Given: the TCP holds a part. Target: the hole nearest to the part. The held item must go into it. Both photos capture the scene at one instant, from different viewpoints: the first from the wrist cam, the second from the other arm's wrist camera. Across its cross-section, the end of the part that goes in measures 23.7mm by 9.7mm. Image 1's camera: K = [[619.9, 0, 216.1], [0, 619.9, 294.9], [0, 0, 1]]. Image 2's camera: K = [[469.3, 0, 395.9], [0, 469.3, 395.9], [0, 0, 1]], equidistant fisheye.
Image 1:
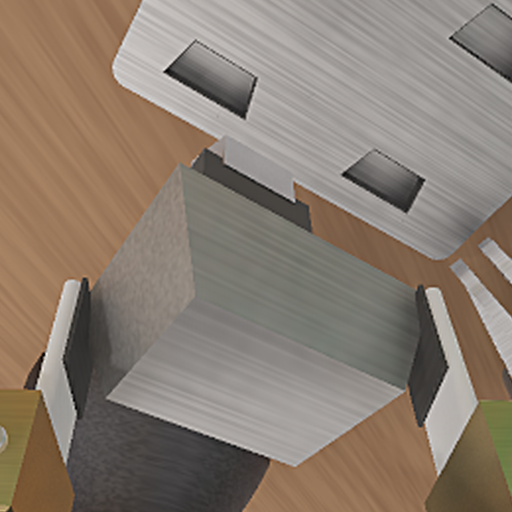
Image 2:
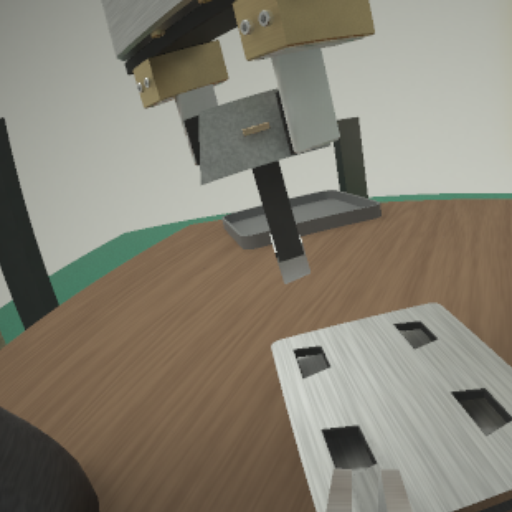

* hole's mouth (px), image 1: (215, 78)
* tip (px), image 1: (247, 167)
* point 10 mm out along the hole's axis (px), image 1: (214, 91)
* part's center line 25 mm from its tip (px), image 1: (248, 237)
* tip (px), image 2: (294, 268)
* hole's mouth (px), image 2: (311, 359)
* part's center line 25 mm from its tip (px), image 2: (275, 204)
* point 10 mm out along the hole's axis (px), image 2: (307, 338)
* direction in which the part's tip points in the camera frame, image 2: [0.16, 0.75, 0.64]
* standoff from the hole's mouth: 43.4 mm
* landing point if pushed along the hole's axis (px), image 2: (315, 370)
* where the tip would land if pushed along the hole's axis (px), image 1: (244, 96)
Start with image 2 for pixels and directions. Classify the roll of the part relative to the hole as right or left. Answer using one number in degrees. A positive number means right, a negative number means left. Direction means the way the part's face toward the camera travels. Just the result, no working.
-2
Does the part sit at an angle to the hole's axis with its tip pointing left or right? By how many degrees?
5° right
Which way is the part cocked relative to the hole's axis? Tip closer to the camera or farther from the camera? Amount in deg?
4° farther
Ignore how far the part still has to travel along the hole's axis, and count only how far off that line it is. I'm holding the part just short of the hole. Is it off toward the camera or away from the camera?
It's off toward the camera.
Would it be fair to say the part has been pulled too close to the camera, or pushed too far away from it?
pulled
